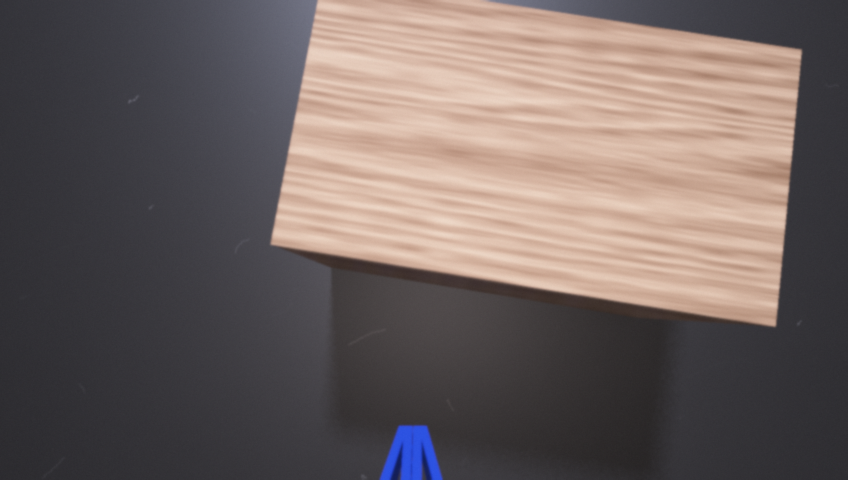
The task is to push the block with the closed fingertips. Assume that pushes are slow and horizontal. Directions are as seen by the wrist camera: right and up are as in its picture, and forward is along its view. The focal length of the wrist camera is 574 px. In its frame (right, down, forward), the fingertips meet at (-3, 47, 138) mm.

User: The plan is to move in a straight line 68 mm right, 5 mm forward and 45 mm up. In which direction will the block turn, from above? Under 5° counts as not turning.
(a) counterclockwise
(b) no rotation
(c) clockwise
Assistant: a

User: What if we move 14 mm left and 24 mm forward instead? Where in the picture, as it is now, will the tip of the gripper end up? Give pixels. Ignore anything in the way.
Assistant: (363, 406)

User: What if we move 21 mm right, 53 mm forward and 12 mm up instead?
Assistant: (478, 344)

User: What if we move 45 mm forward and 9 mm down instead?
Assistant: (415, 416)

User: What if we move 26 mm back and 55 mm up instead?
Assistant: (410, 197)
